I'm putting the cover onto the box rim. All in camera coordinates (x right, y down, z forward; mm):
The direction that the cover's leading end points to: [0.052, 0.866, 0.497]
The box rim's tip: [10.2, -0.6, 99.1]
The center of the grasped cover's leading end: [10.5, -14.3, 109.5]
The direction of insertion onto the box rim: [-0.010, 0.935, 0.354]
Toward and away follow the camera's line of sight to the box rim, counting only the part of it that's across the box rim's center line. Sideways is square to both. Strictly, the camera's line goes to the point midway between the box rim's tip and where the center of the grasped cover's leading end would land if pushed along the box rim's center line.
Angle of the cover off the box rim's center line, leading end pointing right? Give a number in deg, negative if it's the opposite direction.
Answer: +3
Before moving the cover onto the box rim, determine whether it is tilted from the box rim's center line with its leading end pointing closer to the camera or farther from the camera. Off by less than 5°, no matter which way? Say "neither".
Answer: farther
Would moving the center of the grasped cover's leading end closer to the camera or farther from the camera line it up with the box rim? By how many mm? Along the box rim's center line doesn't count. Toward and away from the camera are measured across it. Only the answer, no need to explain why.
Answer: closer, 14 mm
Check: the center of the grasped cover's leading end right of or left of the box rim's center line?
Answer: left
